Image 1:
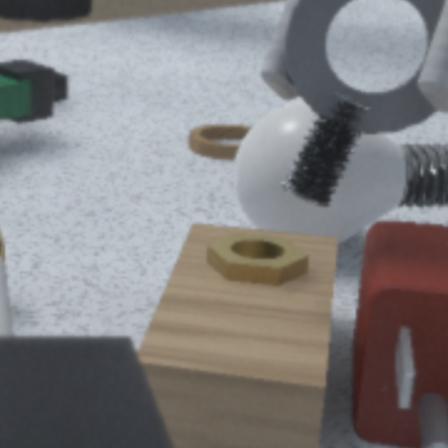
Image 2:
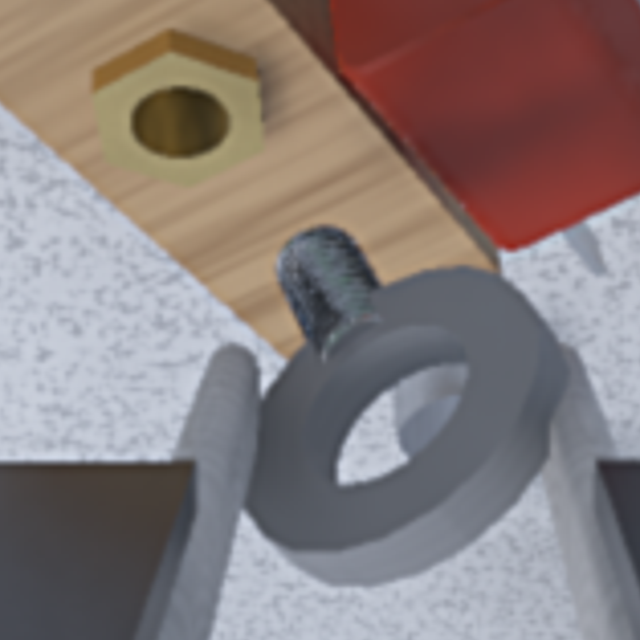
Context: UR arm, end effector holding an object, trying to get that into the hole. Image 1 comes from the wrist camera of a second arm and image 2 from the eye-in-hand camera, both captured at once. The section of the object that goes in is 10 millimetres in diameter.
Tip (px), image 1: (304, 197)
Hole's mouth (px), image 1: (257, 249)
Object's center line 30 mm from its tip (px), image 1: (374, 48)
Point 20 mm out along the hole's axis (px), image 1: (266, 156)
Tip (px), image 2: (318, 263)
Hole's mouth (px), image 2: (180, 123)
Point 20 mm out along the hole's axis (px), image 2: (185, 258)
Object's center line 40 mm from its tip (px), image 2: (429, 477)
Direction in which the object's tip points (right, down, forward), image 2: [-0.31, -0.51, 0.80]
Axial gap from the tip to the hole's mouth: 0.0162 m
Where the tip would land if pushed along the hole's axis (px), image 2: (307, 157)
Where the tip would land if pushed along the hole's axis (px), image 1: (296, 276)
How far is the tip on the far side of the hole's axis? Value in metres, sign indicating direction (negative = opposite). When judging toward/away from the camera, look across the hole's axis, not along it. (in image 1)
-0.0130
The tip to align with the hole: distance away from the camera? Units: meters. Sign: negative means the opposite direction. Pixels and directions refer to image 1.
0.0130
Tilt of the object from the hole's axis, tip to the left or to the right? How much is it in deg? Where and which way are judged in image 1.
Left, 19°
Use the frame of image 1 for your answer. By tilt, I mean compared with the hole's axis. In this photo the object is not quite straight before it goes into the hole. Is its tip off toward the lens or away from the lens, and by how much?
Toward the lens, 10°
